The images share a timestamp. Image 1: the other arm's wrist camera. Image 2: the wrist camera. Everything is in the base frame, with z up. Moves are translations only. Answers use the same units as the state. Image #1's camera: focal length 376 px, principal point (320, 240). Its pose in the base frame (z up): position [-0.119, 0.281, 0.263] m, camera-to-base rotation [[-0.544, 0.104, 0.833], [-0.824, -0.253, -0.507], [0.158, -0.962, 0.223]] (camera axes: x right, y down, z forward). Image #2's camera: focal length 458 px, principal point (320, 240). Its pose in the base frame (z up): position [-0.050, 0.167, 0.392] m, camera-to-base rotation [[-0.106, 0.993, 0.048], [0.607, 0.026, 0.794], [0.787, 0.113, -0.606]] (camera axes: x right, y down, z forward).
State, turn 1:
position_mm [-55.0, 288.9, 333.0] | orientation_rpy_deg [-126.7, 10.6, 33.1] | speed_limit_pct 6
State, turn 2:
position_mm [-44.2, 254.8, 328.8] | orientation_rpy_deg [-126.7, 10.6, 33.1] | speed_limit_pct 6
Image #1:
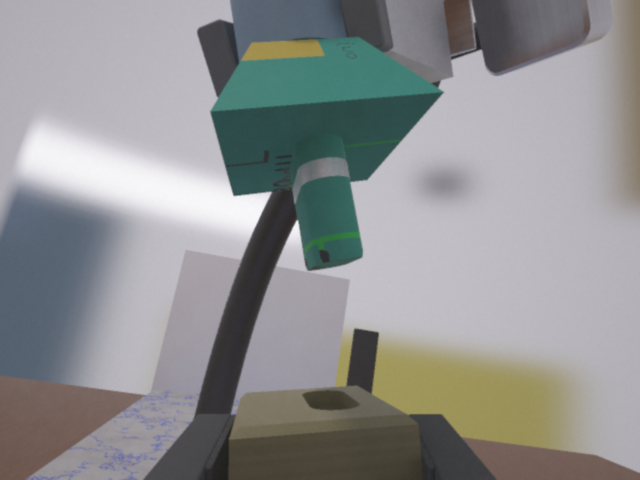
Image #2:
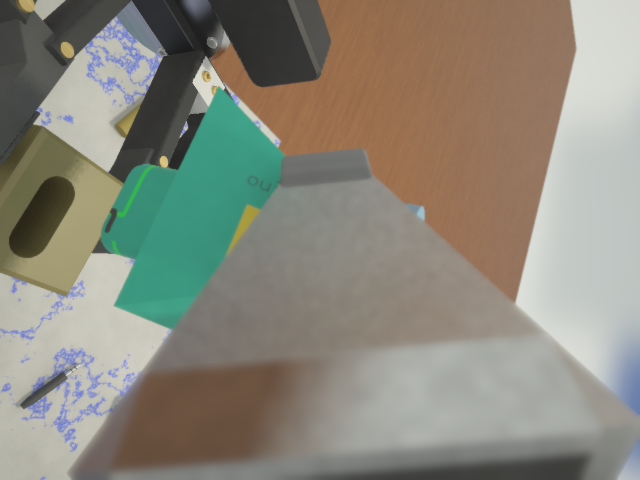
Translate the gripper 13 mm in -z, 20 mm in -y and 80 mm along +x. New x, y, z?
[35.8, 234.8, 315.8]
